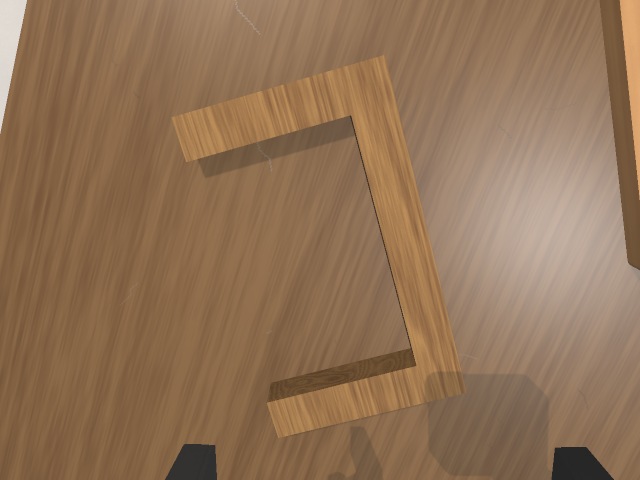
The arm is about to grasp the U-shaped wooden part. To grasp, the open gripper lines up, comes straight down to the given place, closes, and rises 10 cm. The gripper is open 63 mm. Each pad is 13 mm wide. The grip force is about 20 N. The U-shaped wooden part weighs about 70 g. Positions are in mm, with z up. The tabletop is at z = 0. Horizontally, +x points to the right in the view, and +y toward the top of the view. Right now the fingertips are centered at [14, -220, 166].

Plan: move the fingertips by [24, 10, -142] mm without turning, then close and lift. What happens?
The fingers miss it, and close on air.
